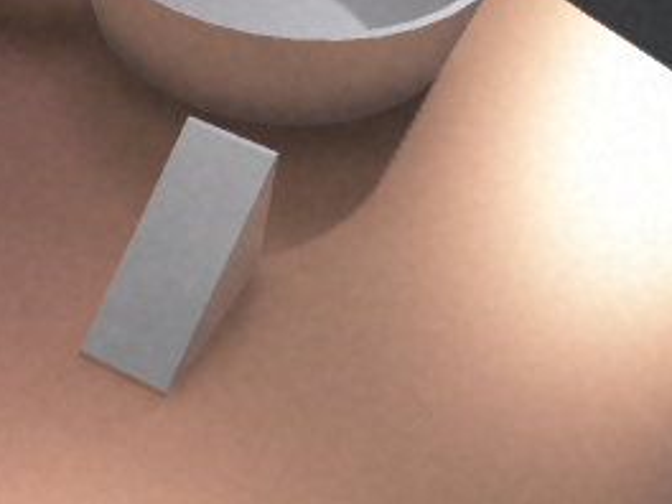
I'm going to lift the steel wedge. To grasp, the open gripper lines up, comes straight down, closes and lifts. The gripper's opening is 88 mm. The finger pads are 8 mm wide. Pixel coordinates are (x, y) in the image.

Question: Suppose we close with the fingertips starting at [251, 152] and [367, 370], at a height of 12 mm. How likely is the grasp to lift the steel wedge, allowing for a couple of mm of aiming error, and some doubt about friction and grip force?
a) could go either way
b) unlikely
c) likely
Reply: b
